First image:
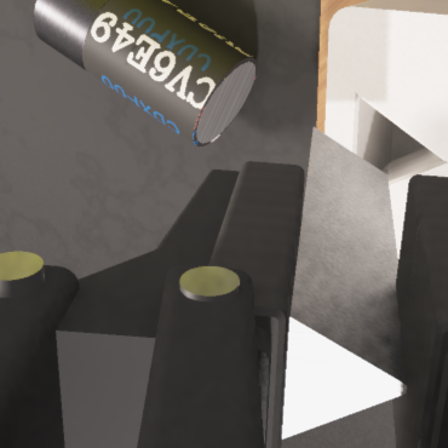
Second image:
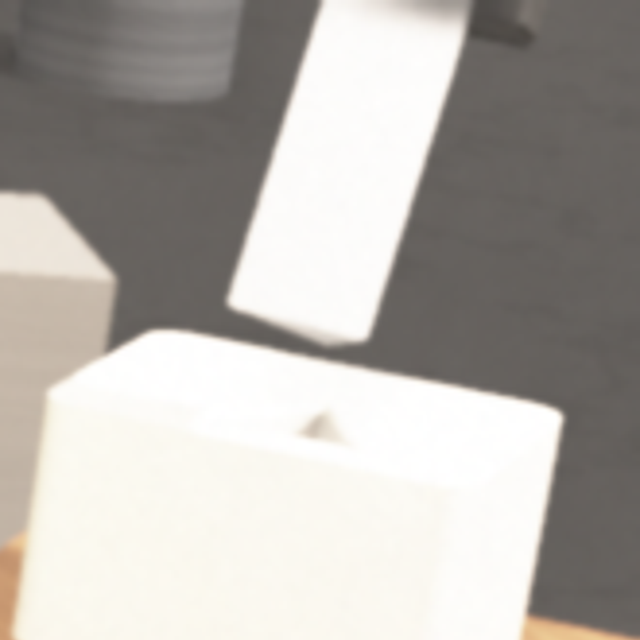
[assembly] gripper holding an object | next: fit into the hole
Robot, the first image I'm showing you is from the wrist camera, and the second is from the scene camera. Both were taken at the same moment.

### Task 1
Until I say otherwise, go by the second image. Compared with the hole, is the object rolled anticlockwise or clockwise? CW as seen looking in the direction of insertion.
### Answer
clockwise

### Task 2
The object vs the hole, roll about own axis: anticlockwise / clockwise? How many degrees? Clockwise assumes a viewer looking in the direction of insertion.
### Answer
3° clockwise

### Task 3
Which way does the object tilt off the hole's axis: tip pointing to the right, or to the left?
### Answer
left

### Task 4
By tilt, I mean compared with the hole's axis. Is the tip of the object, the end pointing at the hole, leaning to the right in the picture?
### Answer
No

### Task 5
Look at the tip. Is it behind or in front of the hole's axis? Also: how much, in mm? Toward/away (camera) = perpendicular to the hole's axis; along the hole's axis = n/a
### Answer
4.5 mm in front

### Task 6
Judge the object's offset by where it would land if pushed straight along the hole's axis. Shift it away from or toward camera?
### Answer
Away

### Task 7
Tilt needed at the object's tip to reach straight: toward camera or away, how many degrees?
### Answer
Away, 19°
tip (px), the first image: [336, 170]
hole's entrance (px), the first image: [383, 152]
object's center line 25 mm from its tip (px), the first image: [333, 241]
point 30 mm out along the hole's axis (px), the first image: [316, 210]
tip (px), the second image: [306, 329]
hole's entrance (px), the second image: [294, 424]
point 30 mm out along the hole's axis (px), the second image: [343, 132]
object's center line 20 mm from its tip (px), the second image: [368, 136]
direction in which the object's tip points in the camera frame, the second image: [-0.29, 0.95, 0.06]
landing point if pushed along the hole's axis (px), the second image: [289, 434]
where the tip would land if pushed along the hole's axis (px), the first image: [358, 153]
